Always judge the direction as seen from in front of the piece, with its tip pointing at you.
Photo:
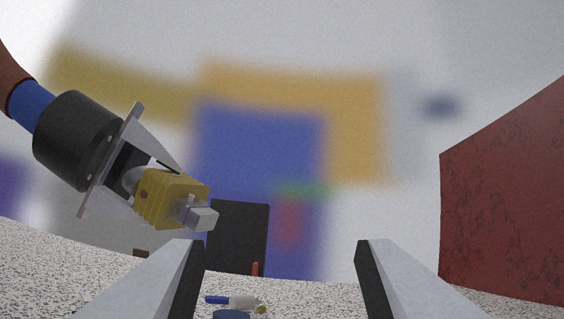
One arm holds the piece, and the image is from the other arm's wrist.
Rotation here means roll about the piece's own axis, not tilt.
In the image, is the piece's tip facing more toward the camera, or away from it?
toward
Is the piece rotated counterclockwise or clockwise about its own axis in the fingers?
counterclockwise
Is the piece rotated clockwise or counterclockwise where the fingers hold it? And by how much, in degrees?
13 degrees counterclockwise
